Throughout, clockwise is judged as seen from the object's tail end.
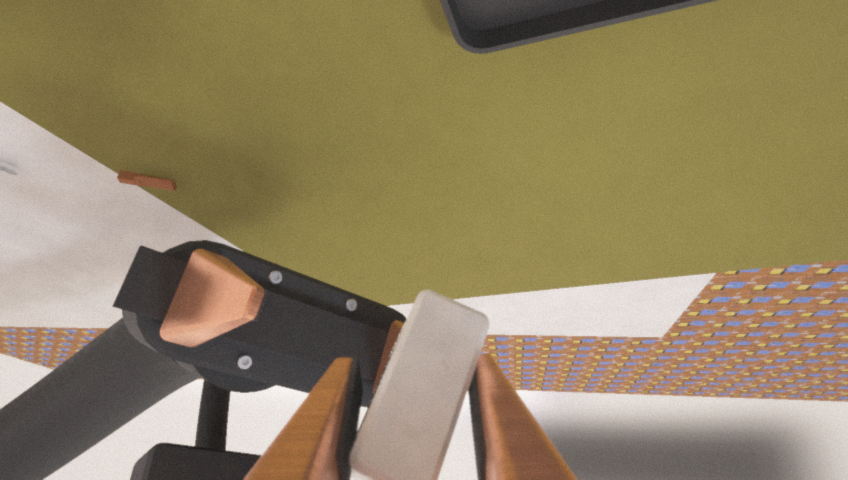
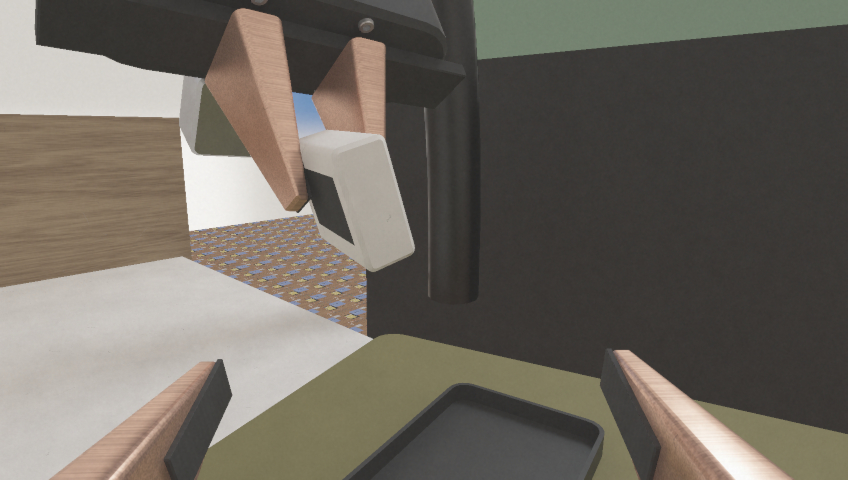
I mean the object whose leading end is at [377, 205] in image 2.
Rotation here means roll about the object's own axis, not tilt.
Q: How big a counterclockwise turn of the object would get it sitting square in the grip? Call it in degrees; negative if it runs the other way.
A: +23
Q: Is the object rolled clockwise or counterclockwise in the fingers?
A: Clockwise
